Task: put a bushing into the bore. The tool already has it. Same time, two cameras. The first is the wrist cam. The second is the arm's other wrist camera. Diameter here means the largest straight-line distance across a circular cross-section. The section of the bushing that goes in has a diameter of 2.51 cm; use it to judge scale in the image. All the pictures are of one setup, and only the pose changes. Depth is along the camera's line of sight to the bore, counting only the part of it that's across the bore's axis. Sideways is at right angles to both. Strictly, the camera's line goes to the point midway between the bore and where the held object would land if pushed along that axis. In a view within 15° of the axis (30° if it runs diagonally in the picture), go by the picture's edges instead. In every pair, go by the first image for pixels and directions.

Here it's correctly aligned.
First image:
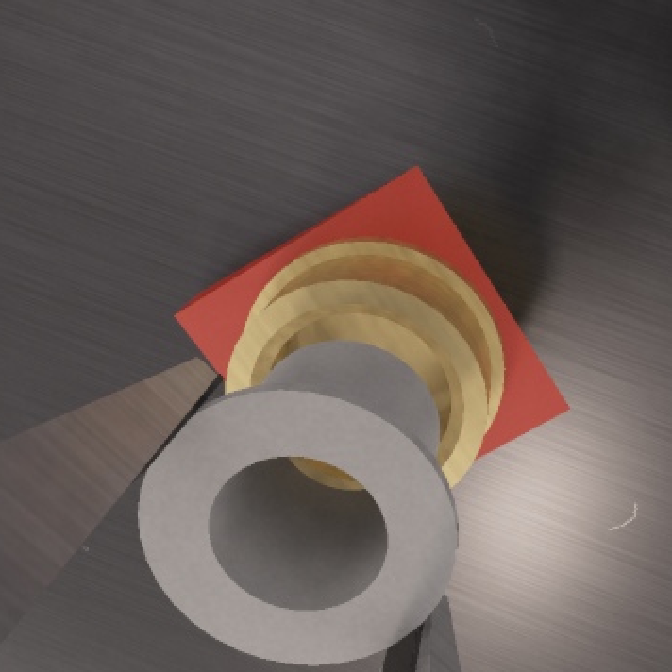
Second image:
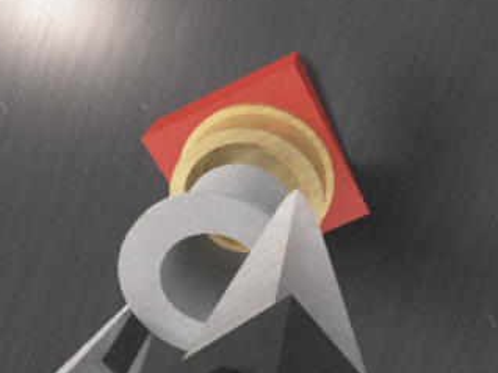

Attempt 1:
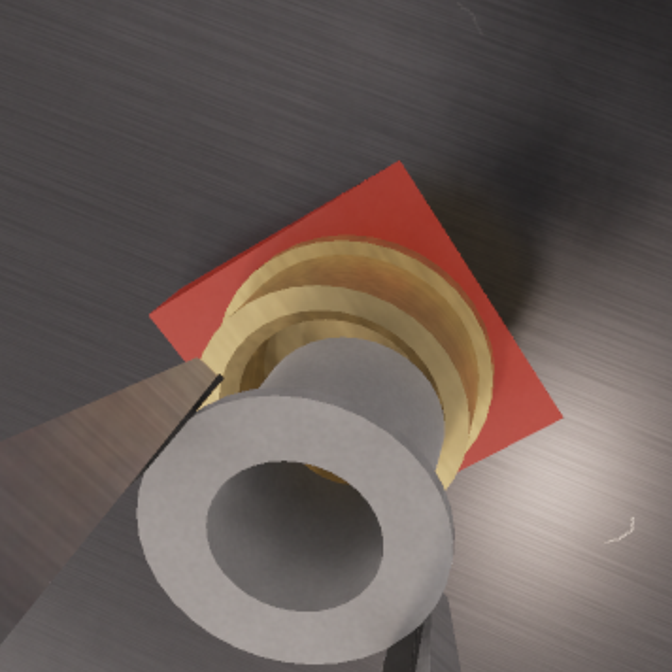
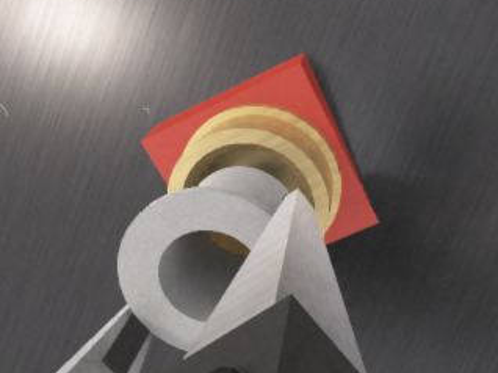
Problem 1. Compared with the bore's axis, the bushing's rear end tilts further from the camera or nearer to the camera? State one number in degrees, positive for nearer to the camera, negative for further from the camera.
0
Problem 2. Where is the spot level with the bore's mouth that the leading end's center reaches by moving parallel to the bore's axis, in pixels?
(352, 423)
